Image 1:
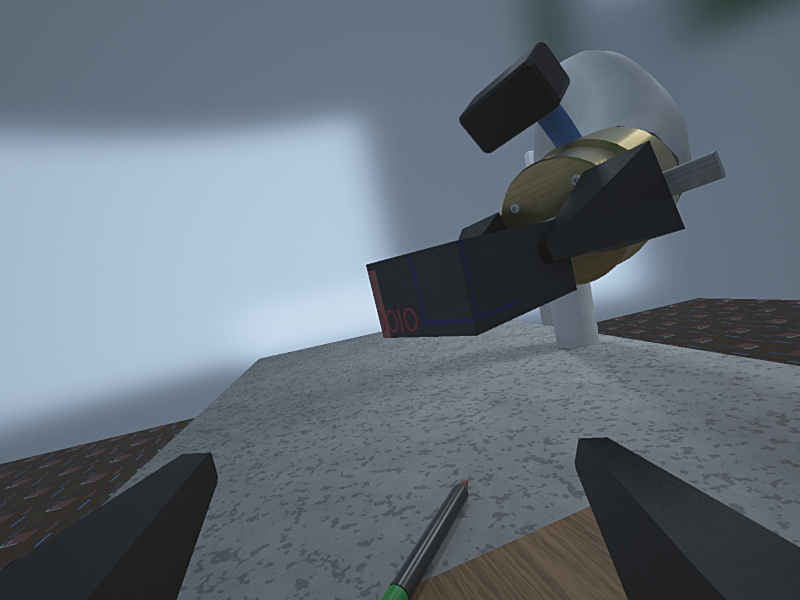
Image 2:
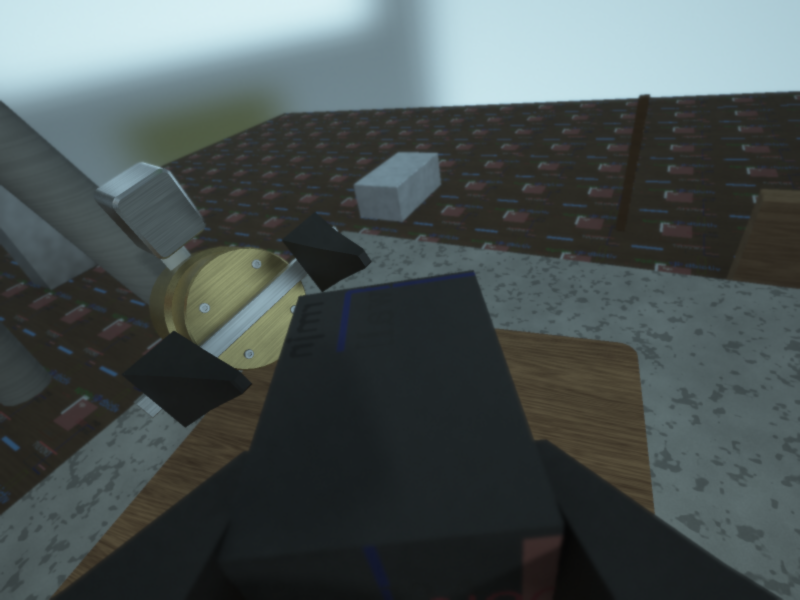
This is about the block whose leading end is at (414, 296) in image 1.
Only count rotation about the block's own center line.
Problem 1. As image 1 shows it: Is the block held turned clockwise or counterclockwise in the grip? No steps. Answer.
Clockwise
